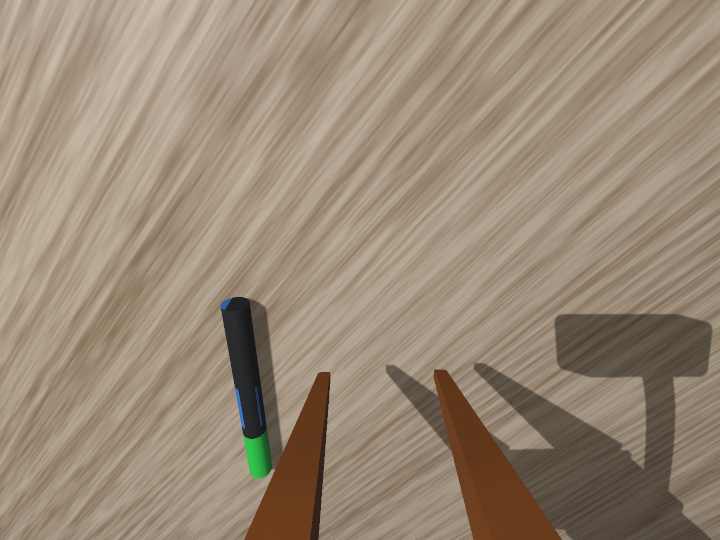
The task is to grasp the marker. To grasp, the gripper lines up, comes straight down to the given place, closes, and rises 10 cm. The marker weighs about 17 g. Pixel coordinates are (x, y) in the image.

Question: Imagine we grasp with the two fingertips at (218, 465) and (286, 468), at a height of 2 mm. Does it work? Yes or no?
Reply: No
